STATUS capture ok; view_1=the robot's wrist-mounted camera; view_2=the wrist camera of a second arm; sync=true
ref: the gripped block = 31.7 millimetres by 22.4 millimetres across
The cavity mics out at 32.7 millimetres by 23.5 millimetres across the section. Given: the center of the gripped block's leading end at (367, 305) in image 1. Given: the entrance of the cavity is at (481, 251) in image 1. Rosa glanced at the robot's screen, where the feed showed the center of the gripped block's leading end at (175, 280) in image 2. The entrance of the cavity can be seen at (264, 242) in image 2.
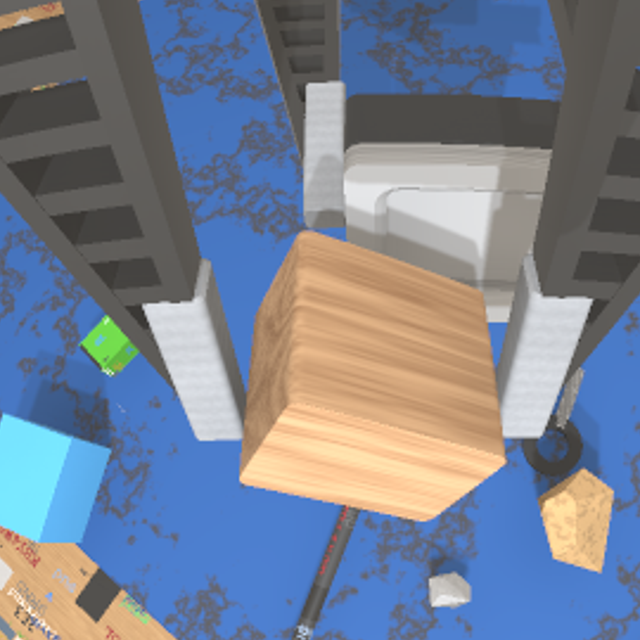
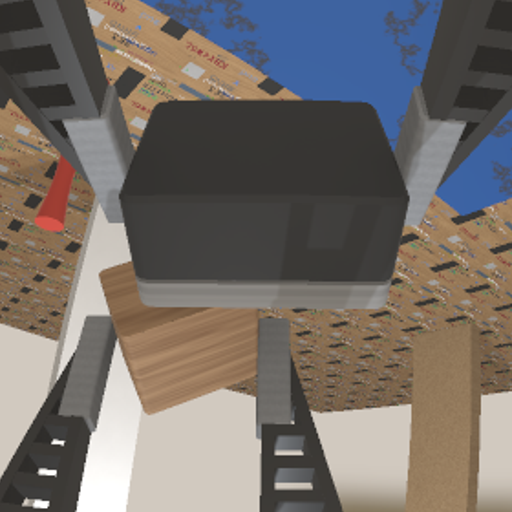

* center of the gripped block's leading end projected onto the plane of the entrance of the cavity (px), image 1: (366, 255)

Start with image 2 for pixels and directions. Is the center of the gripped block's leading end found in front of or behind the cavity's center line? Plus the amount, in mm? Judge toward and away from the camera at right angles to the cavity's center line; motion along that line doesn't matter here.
3.3 mm behind

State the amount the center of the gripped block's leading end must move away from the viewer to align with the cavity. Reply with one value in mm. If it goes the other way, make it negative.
-3.3
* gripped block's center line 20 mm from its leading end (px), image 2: (184, 337)

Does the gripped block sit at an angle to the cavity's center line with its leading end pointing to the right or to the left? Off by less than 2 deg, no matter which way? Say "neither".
neither
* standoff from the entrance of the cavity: 12.1 mm
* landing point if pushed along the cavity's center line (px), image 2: (169, 239)
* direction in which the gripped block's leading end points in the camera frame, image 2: [-0.03, -0.70, -0.71]

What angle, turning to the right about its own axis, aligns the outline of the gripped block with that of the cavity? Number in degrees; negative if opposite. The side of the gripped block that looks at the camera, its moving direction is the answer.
-26
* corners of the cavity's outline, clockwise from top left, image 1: (386, 197), (585, 205), (558, 300), (385, 297)

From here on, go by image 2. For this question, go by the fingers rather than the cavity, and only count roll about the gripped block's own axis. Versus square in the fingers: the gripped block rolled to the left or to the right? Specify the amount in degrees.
26 deg right
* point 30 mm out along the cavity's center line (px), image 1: (502, 389)
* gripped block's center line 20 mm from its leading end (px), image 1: (369, 406)

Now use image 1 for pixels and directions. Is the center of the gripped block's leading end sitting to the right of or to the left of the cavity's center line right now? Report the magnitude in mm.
19.7 mm left

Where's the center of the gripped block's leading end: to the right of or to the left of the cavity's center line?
left
